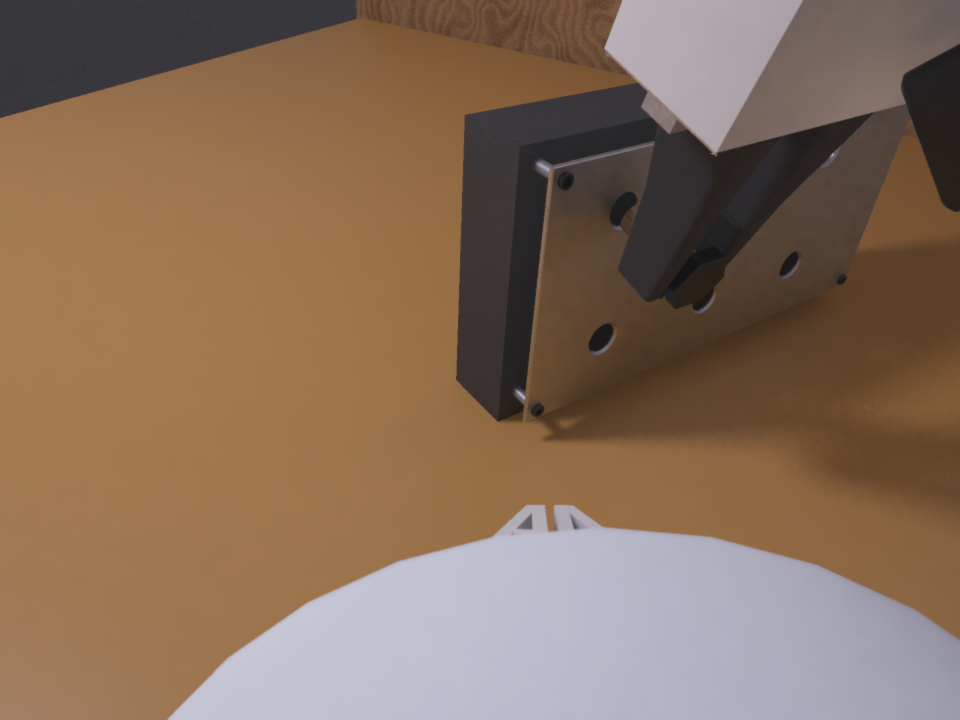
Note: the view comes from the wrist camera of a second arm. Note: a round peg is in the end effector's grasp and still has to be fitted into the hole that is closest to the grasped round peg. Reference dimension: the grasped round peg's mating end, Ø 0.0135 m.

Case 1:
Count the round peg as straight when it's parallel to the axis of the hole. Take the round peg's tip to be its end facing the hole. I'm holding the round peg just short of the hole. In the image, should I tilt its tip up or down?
Down
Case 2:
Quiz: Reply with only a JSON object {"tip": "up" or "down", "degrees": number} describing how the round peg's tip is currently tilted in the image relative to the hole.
{"tip": "up", "degrees": 14}
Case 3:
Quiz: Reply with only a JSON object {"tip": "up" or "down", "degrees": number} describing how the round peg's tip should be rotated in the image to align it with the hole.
{"tip": "down", "degrees": 14}
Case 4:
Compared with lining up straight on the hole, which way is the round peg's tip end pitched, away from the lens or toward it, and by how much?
Toward the lens, 7°
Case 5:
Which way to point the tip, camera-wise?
Away from the camera.
